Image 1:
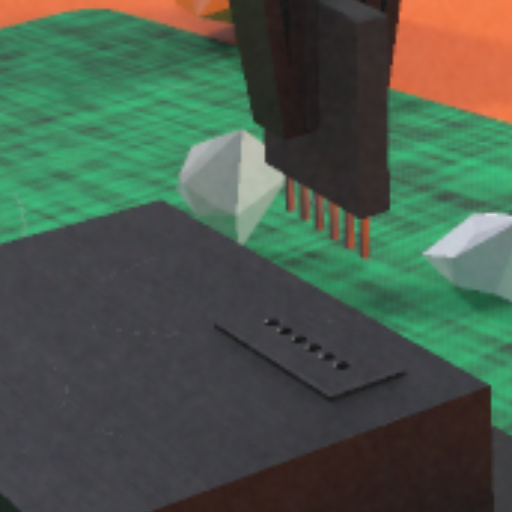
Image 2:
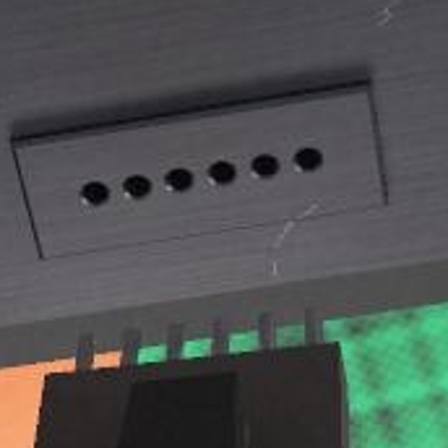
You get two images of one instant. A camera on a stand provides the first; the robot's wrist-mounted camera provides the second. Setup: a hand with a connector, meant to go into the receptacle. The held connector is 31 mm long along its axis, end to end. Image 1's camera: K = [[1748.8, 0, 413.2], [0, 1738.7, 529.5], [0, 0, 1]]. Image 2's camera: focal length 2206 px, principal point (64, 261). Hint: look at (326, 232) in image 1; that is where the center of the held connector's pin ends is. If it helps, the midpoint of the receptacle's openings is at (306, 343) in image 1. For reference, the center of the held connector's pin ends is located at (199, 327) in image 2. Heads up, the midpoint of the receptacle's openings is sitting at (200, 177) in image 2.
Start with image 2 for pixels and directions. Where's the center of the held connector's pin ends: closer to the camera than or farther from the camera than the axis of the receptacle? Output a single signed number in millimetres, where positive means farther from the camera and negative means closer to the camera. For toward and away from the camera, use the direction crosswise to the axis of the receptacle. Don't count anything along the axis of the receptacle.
4
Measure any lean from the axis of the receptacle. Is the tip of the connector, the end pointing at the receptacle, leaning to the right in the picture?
Yes
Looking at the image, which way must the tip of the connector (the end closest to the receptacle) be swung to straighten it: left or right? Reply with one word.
left
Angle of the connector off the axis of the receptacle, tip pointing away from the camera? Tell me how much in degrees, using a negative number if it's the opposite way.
-1.1
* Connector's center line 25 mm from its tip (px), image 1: (321, 44)
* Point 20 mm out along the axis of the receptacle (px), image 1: (294, 202)
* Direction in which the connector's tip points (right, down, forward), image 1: [0.00, 0.83, 0.56]
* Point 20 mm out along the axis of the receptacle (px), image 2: (207, 324)
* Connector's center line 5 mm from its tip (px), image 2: (196, 368)
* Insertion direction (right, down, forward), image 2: [0.03, -0.57, 0.82]
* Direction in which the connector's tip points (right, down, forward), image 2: [0.09, -0.59, 0.80]
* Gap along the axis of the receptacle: 15 mm
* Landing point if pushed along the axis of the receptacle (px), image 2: (194, 217)
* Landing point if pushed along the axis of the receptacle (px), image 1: (334, 338)
